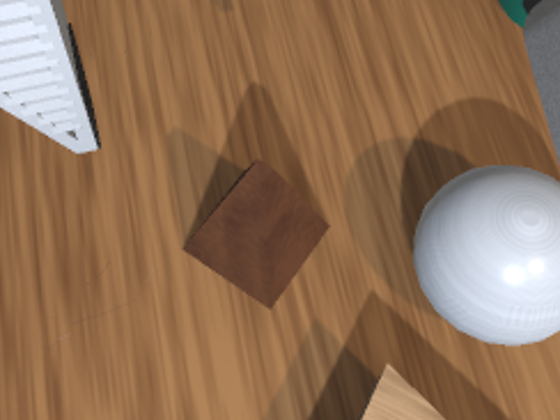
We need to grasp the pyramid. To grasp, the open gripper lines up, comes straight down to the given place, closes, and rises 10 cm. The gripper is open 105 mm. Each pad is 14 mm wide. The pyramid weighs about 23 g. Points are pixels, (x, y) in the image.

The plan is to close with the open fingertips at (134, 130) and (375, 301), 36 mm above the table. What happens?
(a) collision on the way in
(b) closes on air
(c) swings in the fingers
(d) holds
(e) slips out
d
